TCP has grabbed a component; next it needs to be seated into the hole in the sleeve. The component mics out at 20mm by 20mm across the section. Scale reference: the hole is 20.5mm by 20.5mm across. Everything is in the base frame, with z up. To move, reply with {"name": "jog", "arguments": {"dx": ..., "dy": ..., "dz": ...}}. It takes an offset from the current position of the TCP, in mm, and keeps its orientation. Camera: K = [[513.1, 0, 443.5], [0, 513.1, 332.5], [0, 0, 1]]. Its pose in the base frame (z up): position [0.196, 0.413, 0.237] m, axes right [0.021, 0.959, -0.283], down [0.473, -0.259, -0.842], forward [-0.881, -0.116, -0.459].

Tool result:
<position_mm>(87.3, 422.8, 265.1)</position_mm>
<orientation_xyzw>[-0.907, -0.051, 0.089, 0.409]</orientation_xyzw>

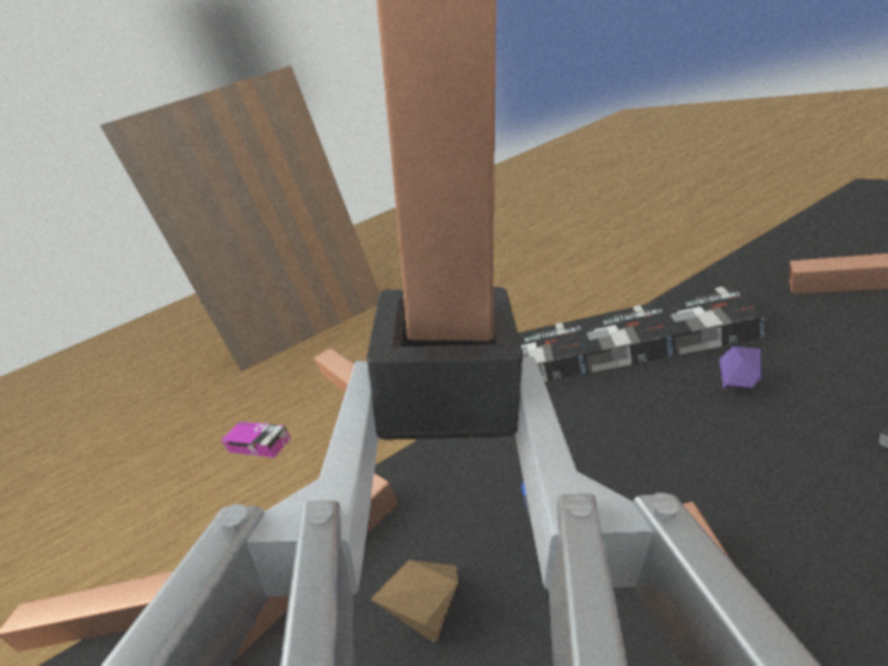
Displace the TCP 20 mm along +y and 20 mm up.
{"name": "jog", "arguments": {"dx": 0.0, "dy": 20.0, "dz": 20.0}}
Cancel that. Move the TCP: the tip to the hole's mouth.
{"name": "jog", "arguments": {"dx": -0.1, "dy": -2.2, "dz": 0.2}}
